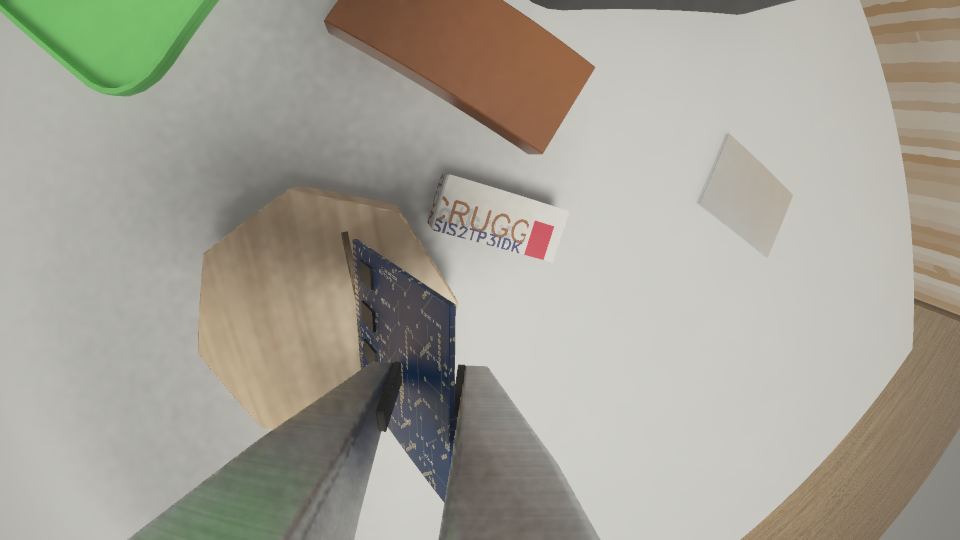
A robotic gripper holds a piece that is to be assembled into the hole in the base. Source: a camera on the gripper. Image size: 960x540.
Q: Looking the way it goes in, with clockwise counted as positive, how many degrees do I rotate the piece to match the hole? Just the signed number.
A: -9
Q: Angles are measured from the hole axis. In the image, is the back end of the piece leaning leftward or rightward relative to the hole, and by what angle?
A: Rightward, 20°
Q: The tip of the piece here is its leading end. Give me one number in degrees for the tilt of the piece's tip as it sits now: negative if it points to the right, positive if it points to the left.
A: +20°
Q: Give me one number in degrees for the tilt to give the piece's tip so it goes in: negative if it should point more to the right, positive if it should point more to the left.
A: -20°
